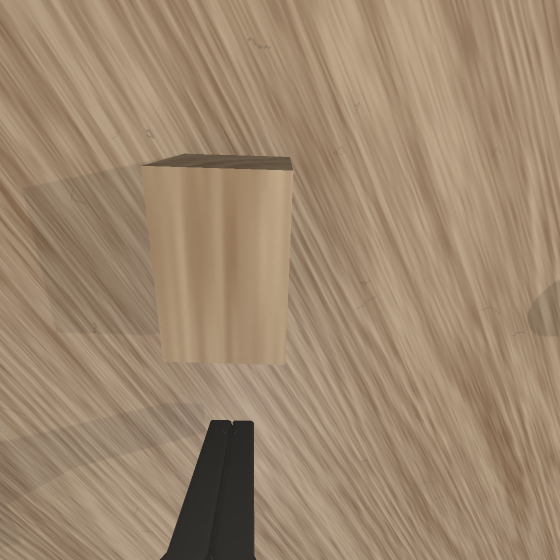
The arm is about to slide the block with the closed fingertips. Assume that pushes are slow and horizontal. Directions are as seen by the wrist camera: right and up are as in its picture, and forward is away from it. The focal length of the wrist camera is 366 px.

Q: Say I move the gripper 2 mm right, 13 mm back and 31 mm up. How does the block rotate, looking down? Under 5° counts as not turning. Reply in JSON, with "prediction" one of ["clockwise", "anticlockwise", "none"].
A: {"prediction": "none"}

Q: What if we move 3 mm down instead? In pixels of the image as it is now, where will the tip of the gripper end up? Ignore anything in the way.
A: [232, 448]
